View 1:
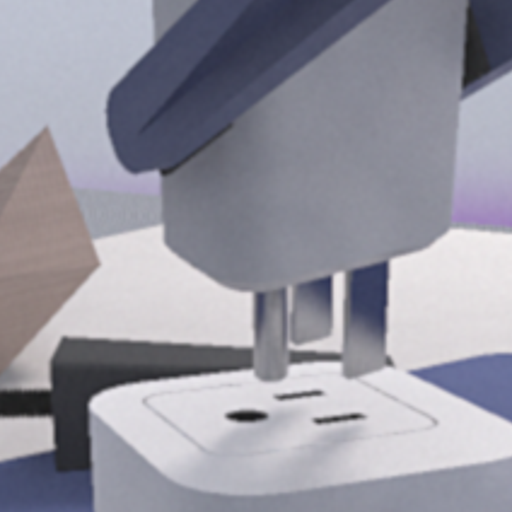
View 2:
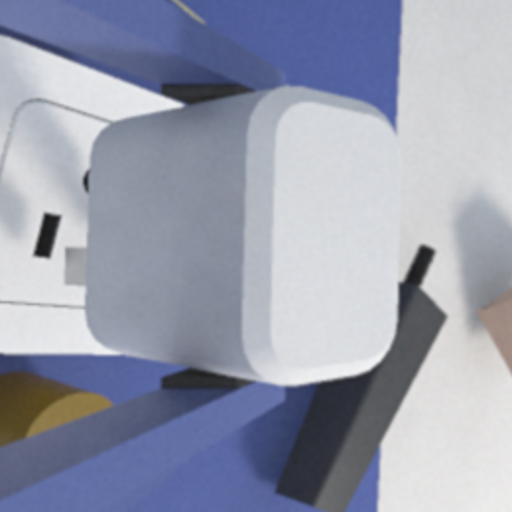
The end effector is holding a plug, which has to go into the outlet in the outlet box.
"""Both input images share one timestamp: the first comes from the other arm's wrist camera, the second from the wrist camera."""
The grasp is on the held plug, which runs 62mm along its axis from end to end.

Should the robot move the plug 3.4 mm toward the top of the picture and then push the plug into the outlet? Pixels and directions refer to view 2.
No. Swing the plug's rear end 5° toward the bottom of the picture and 11° to the far side, pivoting on its tip. Twist it 9° clockwise, as seen from its rear end. Then make that move, and slide it straight in.
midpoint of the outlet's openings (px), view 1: [285, 410]
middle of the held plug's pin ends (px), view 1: [306, 366]
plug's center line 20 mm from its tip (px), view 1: [308, 229]
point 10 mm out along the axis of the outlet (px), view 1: [285, 340]
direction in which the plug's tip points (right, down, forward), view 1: [0.02, 0.85, 0.53]
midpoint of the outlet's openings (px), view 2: [92, 213]
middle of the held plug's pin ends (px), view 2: [111, 236]
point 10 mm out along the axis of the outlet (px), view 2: [129, 219]
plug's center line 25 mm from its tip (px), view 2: [187, 236]
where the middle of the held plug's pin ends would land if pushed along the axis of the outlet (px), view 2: [90, 232]
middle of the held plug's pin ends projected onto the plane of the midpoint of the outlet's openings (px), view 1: [306, 407]
